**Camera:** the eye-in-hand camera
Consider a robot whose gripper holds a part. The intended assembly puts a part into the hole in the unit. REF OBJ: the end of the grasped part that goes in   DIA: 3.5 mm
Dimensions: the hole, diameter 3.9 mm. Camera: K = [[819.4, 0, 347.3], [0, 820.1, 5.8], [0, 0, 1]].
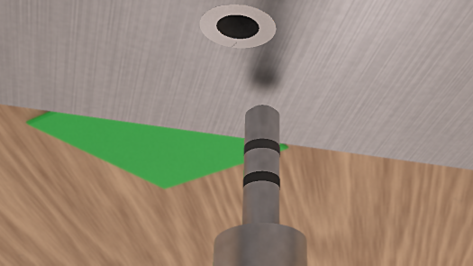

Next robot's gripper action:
Swing the part's rear end 3° left and 3° away from the camera, pivoting on its tip. Move the part 3.0 mm left and 12.2 mm toward the camera. Then push it straight in.
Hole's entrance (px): [237, 26]
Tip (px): [262, 111]
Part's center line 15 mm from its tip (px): [260, 253]
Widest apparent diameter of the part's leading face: 24 px
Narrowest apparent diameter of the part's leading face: 13 px
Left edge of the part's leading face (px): [250, 110]
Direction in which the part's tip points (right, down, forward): [-0.05, -0.77, 0.63]
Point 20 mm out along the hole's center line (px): [217, 242]
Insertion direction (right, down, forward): [0.00, -0.81, 0.59]
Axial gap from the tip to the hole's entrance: 1.7 mm
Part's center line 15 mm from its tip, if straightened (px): [252, 256]
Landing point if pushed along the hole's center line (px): [263, 96]
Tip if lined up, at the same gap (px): [236, 42]
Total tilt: 4°
